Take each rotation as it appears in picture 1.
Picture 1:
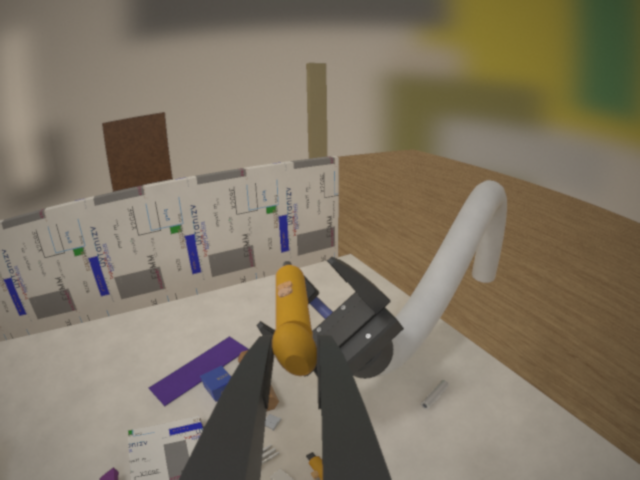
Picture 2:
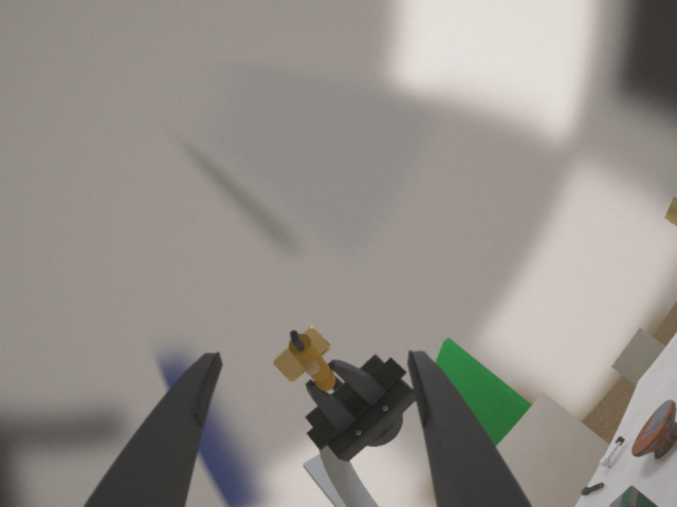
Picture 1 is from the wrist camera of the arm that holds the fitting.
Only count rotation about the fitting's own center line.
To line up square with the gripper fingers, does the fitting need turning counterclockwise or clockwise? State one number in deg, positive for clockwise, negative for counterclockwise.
20
